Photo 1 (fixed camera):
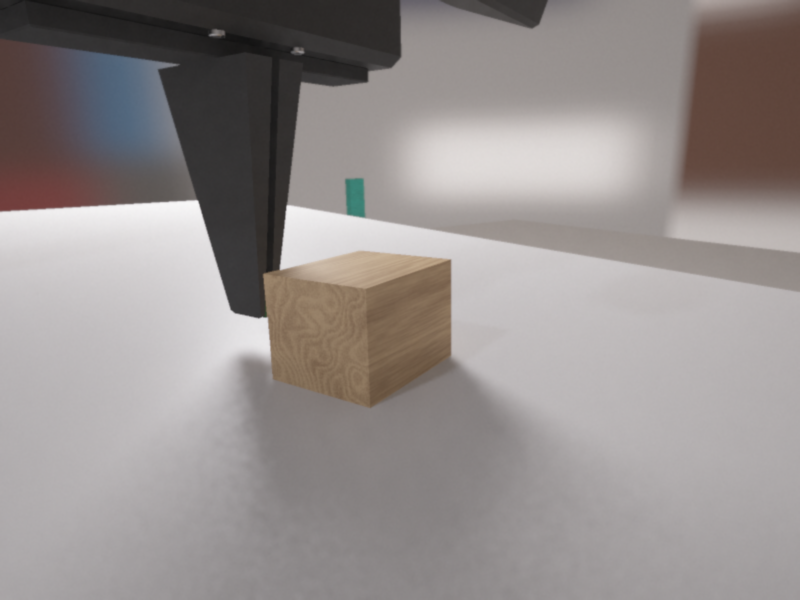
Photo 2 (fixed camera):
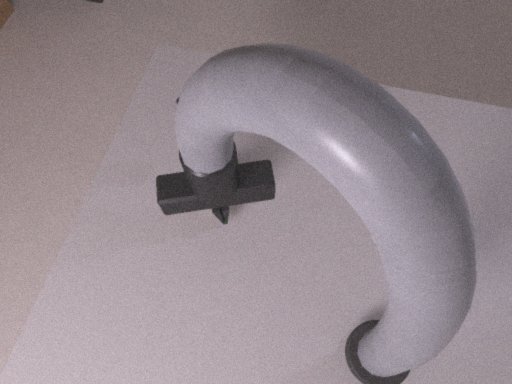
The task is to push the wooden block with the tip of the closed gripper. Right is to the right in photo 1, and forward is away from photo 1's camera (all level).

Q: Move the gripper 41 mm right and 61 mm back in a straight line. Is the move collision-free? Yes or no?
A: No
